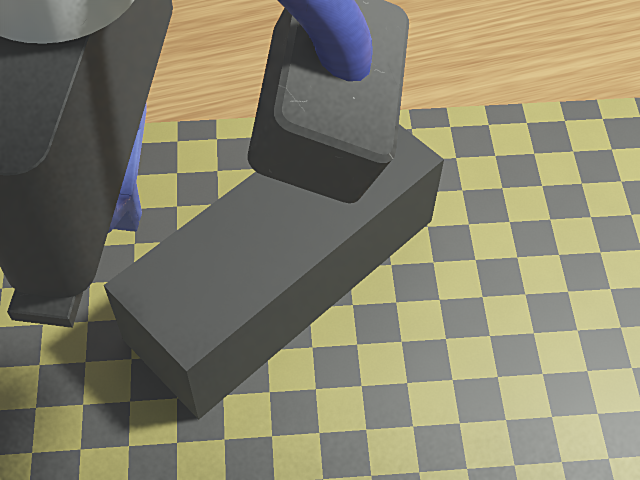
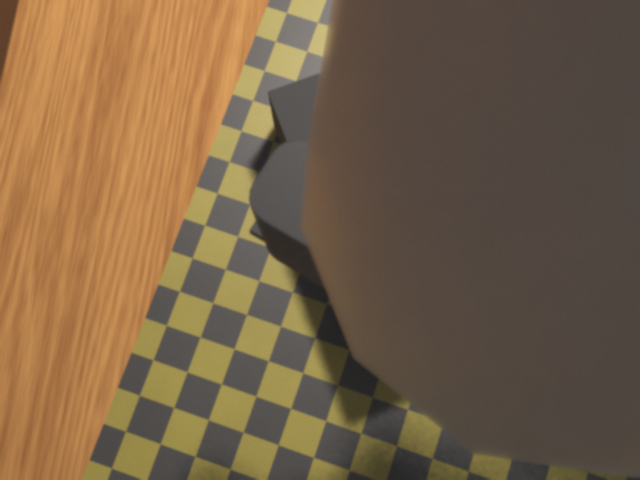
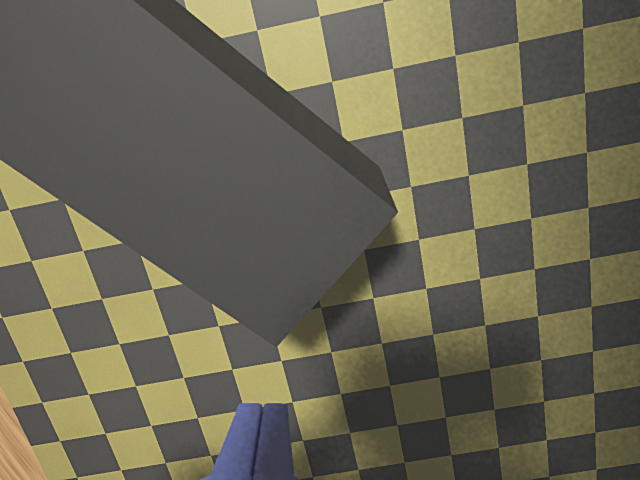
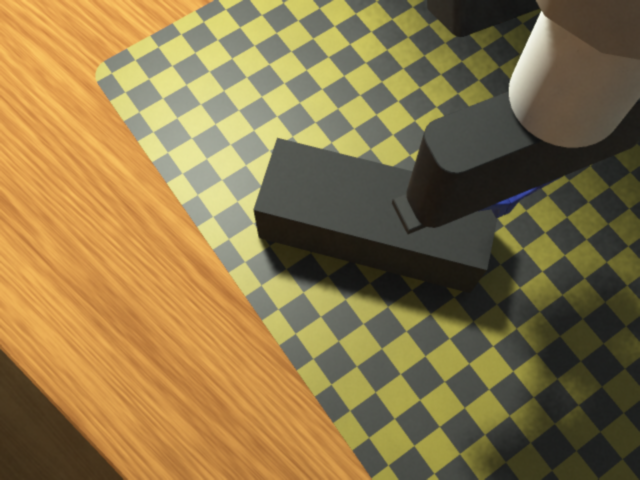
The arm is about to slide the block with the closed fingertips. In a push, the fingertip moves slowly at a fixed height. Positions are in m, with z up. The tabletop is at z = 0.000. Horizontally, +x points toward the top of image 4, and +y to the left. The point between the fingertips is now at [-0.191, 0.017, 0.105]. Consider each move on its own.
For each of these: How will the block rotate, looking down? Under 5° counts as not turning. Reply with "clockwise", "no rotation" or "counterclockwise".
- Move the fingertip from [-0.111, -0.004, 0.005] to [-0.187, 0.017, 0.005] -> clockwise
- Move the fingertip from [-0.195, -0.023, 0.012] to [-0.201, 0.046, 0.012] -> clockwise
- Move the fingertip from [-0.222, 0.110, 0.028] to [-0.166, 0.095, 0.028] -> clockwise
